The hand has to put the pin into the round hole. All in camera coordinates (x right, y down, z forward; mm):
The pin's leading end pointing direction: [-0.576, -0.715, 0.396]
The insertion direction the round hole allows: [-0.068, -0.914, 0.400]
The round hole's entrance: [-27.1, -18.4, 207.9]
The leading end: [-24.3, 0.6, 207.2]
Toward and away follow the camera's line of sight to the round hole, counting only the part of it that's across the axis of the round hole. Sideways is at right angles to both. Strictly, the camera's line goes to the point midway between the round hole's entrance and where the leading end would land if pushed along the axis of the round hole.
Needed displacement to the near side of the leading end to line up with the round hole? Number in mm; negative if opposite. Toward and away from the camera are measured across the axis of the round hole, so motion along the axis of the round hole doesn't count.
6.8
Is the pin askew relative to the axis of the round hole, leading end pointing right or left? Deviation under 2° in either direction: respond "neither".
left
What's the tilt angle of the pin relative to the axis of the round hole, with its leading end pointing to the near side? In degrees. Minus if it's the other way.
-9
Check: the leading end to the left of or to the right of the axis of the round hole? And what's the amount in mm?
right, 2.3 mm
